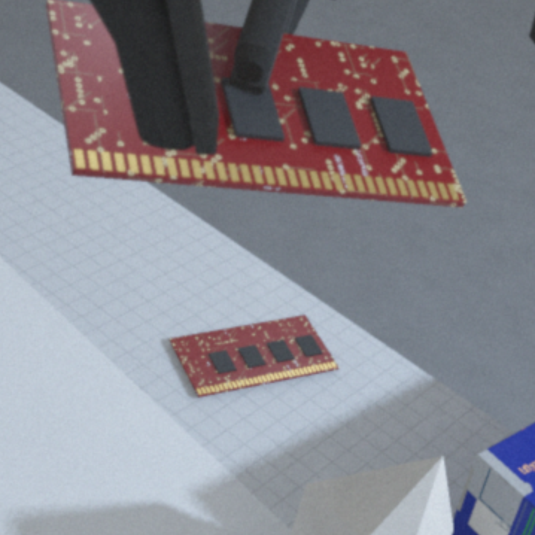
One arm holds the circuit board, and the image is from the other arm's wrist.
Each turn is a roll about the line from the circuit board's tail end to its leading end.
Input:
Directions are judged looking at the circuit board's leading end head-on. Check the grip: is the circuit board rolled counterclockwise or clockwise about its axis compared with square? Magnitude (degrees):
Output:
14° clockwise

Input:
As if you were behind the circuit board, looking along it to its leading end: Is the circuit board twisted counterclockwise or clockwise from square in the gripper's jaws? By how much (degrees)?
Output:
14° counterclockwise

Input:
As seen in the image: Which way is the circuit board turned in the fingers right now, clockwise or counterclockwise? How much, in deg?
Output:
14° clockwise
